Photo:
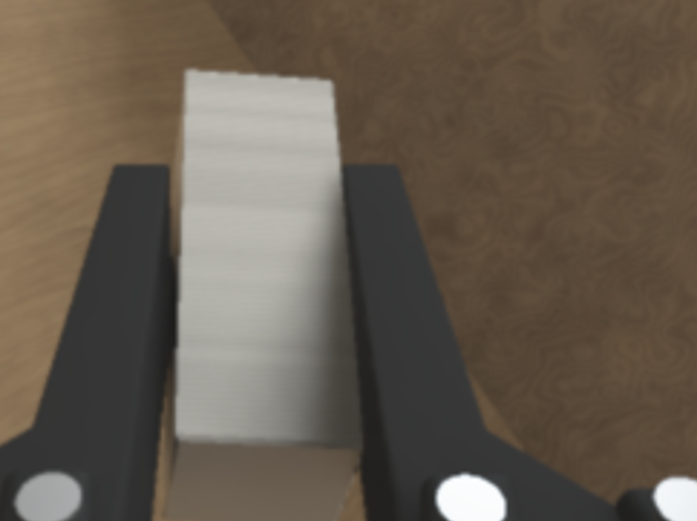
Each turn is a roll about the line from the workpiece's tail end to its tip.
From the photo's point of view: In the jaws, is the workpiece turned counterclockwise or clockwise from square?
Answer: Clockwise
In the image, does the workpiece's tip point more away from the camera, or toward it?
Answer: Away
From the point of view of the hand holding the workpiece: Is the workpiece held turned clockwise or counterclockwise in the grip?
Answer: Clockwise
